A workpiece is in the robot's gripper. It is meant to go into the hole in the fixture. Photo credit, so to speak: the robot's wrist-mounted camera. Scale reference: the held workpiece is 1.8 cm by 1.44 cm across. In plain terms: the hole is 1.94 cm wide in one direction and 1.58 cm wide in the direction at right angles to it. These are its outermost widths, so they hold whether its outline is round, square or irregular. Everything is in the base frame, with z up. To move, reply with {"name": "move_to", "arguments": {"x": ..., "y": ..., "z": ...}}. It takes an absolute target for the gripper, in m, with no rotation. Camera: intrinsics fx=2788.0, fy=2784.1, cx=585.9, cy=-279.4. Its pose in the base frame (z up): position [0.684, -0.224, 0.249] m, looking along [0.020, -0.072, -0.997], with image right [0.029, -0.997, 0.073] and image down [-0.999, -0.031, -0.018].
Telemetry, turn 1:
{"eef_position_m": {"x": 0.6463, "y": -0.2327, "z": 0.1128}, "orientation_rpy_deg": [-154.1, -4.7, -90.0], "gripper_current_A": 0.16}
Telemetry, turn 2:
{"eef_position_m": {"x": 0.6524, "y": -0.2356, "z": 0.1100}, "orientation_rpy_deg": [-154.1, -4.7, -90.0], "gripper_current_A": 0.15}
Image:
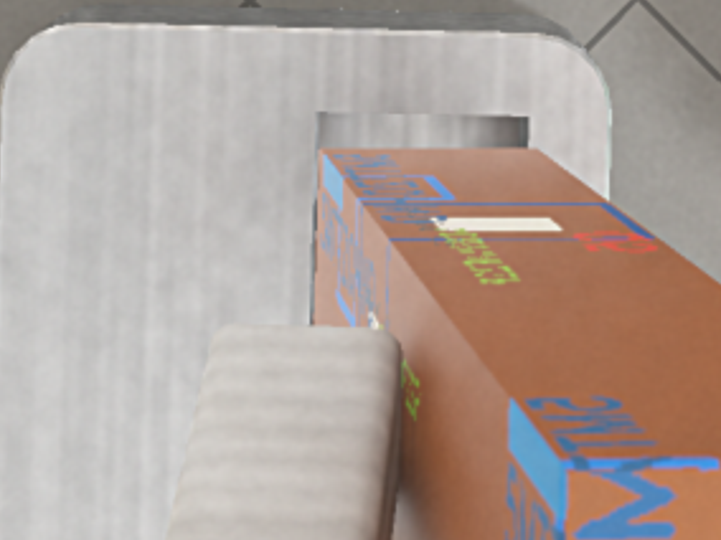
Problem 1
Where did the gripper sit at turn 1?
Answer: {"x": 0.6463, "y": -0.2327, "z": 0.1128}
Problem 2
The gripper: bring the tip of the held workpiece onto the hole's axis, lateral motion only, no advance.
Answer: {"name": "move_to", "arguments": {"x": 0.6510, "y": -0.2356, "z": 0.1100}}
